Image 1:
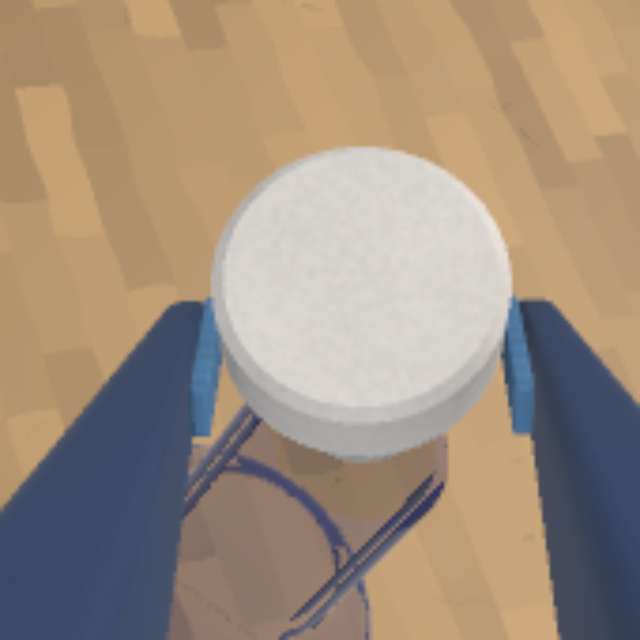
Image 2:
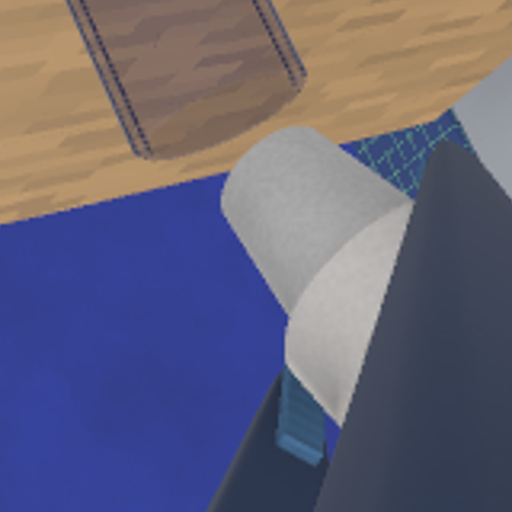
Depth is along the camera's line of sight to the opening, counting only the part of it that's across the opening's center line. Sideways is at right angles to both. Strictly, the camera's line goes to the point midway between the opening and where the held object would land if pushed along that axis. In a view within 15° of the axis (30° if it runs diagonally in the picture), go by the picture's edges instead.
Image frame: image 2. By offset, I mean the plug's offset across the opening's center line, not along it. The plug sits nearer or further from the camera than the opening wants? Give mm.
Nearer, 2 mm.
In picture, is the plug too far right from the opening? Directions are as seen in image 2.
Yes
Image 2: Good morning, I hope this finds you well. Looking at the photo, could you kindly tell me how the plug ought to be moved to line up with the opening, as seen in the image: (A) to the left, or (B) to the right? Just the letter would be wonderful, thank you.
A
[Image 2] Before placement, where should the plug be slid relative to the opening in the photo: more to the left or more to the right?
It should be slid more to the left.
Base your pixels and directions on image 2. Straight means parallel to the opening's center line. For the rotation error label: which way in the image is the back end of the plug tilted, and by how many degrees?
Right, 14°
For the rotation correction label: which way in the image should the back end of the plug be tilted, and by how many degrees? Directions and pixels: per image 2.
Left, 14°
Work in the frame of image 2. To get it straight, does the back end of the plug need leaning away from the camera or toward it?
Away from the camera
